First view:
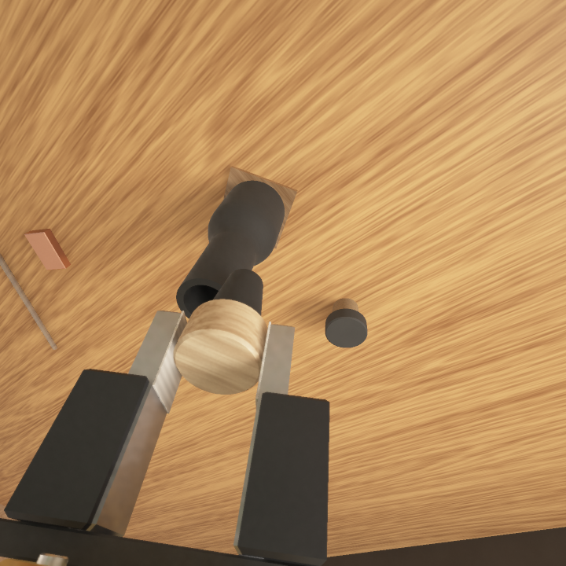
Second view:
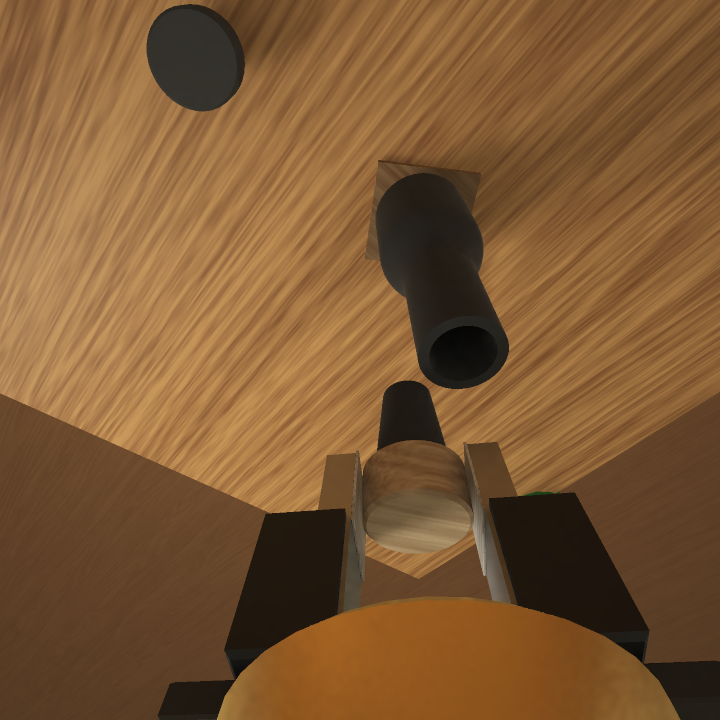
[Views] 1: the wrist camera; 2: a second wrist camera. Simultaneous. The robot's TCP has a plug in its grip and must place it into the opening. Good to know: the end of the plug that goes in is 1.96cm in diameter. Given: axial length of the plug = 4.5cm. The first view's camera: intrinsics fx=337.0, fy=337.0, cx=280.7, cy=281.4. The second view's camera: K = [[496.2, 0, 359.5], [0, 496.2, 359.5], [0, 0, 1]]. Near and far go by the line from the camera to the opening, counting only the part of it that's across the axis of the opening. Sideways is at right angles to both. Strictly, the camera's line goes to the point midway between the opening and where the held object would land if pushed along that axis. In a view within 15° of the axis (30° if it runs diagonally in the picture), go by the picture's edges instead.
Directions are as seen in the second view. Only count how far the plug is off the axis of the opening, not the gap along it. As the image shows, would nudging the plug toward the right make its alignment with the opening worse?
No

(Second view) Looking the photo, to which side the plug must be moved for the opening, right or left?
Right

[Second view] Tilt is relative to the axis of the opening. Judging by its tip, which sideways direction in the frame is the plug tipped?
Right

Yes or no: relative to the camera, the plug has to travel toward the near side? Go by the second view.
Yes

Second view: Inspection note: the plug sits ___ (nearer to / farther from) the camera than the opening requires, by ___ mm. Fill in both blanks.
Farther from, 11.6 mm

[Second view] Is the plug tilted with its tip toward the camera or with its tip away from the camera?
It's tilted 2° with its tip toward the camera.
